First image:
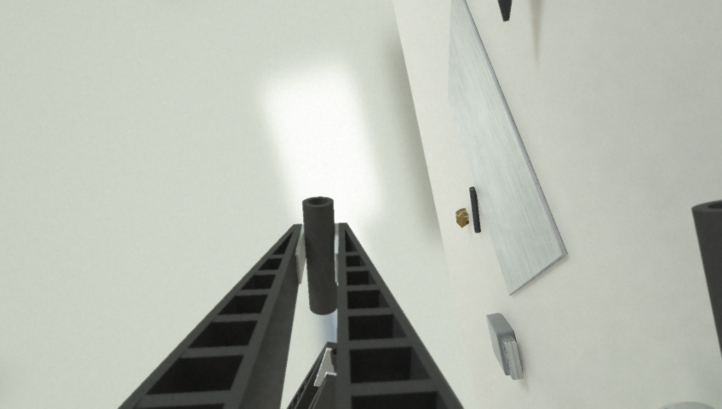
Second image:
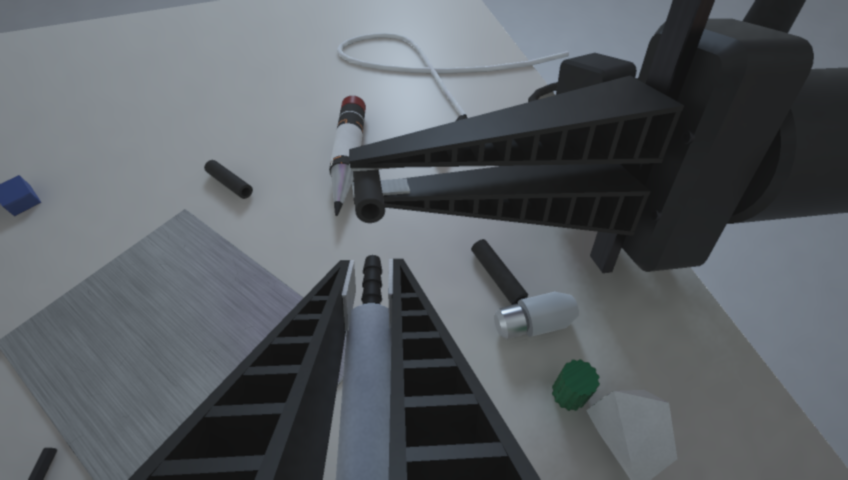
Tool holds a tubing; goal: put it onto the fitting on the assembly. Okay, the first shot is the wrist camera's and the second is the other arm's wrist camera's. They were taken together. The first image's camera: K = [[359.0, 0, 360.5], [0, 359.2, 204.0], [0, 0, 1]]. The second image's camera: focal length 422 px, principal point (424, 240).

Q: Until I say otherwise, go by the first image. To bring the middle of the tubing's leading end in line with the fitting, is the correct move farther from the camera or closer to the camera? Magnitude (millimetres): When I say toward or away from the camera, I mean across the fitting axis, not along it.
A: 1 mm closer

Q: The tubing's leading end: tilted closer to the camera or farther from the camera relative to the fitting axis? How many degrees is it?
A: 3° closer

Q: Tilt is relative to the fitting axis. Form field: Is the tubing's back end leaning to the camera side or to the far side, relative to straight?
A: The back end leans 3° to the far side.

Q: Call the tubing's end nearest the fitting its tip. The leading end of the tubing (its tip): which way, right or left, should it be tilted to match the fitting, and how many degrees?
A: Right, 11°

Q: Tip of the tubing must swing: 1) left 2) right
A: 2
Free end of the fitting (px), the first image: (336, 351)
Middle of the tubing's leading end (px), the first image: (323, 306)
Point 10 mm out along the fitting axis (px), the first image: (330, 332)
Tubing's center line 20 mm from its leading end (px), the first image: (321, 257)
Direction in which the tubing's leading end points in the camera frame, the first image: [0.01, 0.94, 0.35]
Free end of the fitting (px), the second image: (372, 259)
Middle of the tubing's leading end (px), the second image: (370, 211)
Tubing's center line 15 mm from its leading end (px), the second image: (368, 189)
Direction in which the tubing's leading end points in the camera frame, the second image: [0.16, 0.60, -0.78]
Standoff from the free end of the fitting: 21 mm
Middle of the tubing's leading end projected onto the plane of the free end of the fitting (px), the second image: (368, 259)
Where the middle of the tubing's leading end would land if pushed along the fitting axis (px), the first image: (336, 348)
